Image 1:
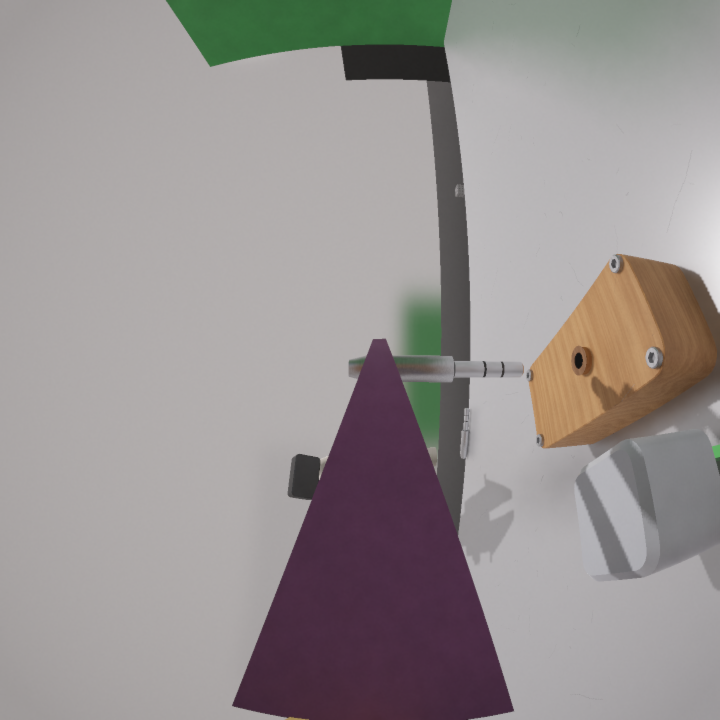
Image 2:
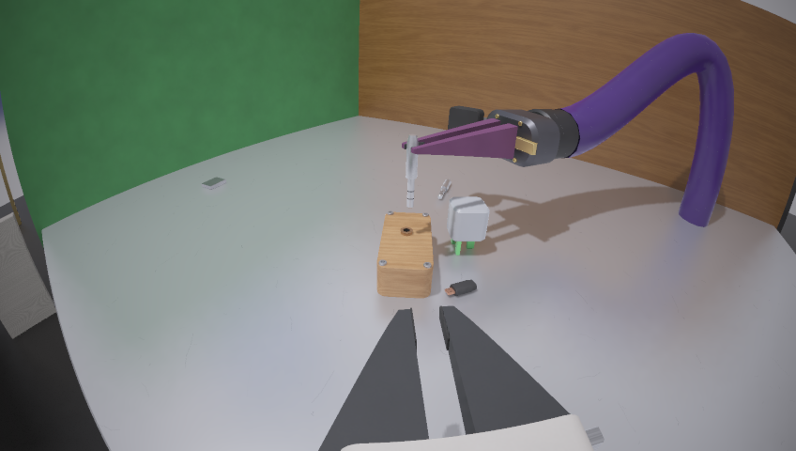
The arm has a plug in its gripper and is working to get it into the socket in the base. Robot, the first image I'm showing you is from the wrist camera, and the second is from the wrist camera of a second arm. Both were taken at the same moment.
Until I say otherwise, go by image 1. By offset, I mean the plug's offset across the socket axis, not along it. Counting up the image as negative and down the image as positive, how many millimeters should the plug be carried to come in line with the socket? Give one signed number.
-3.6 mm
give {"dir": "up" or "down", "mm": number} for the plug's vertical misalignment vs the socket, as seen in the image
{"dir": "down", "mm": 3.6}
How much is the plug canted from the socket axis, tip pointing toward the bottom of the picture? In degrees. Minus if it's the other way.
0
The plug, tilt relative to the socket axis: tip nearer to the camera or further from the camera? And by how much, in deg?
0°
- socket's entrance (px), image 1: (578, 360)
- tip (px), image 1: (522, 369)
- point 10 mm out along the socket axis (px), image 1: (559, 360)
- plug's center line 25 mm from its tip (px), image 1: (463, 369)
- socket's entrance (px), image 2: (406, 230)
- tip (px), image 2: (410, 207)
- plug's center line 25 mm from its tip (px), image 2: (411, 182)
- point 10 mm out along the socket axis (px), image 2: (406, 221)
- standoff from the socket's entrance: 26.8 mm
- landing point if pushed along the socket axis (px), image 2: (408, 231)
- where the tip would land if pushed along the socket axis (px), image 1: (576, 369)
